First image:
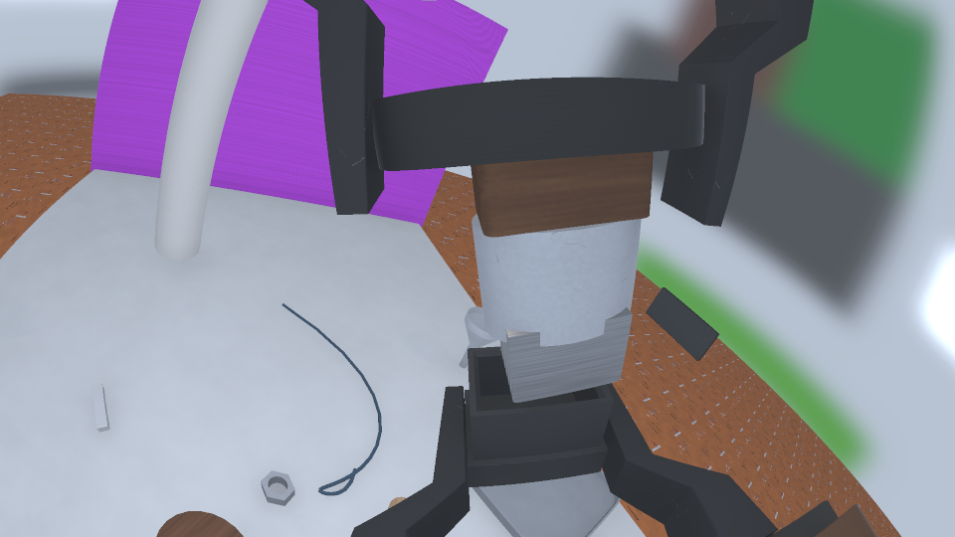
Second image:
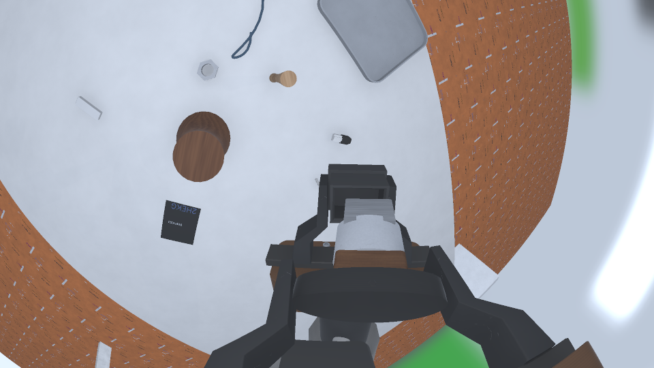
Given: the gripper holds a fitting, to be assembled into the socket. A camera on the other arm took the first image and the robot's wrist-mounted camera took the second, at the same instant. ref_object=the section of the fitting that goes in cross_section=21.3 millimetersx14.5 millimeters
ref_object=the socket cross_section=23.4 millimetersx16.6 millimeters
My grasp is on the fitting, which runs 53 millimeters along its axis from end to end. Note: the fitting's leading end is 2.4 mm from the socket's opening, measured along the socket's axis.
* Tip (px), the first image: (558, 368)
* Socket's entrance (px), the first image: (535, 374)
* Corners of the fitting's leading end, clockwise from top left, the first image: (504, 354), (592, 338), (616, 381), (515, 403)
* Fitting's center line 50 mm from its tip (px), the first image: (555, 101)
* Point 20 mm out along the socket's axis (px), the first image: (540, 290)
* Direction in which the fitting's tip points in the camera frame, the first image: [0.11, 0.87, 0.48]
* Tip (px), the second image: (368, 211)
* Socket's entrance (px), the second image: (358, 205)
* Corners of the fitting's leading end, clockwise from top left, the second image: (346, 198), (390, 199), (387, 222), (347, 222)
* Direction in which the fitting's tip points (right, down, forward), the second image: [0.12, -0.49, 0.87]
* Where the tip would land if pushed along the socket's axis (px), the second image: (367, 208)
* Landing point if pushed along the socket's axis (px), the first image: (557, 377)

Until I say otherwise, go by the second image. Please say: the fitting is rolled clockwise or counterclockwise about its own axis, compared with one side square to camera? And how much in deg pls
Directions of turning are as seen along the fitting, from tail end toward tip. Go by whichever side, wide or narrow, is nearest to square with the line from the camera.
Clockwise, 4 degrees

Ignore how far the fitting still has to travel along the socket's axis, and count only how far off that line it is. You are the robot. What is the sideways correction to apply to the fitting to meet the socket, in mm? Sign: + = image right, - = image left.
-4 mm

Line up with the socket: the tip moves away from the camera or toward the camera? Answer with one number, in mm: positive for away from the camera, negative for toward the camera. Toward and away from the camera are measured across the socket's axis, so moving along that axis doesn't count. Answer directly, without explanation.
-3

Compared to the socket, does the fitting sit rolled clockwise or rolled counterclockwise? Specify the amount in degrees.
Counterclockwise, 3 degrees

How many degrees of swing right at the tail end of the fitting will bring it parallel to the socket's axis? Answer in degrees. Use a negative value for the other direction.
5

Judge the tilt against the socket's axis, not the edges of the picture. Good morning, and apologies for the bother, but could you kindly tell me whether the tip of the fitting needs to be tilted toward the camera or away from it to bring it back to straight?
Away

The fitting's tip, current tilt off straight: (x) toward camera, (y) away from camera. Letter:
x

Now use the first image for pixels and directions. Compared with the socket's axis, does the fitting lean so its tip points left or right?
Right

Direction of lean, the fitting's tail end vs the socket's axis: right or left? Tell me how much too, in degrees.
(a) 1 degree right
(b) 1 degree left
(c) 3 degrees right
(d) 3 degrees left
d

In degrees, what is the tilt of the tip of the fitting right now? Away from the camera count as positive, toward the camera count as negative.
+5°

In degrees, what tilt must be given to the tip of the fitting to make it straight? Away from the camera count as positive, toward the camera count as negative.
-5°
